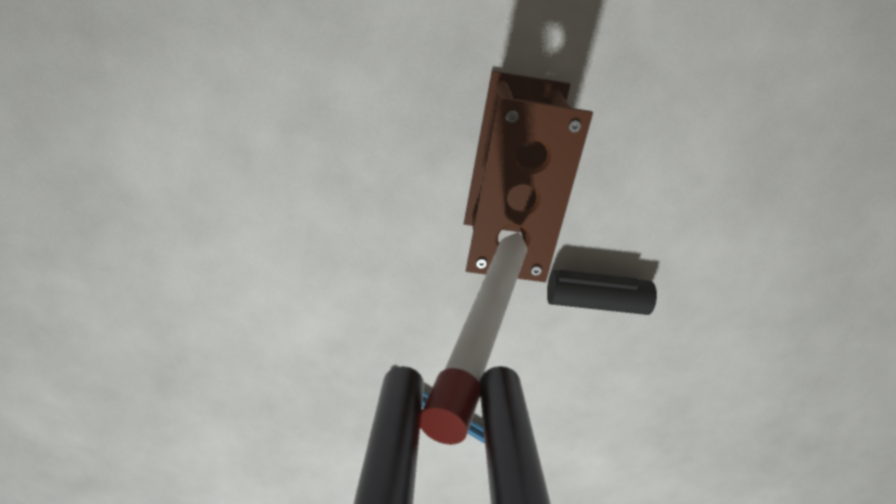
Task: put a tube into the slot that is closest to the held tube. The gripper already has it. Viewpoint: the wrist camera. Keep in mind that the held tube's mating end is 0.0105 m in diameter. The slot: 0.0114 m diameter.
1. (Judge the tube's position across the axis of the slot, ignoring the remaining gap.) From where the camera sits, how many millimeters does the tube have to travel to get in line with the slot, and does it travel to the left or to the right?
2.1 mm, to the left
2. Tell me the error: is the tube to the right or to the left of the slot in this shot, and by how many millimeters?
To the right, 2.1 millimeters
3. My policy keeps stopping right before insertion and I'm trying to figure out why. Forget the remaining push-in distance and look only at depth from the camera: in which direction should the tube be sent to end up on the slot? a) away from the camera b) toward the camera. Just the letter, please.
a
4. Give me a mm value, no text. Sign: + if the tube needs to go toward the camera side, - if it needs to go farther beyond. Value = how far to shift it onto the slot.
-3.6
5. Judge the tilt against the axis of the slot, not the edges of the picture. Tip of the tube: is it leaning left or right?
Right.
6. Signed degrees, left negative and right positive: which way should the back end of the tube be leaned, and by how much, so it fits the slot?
+17°
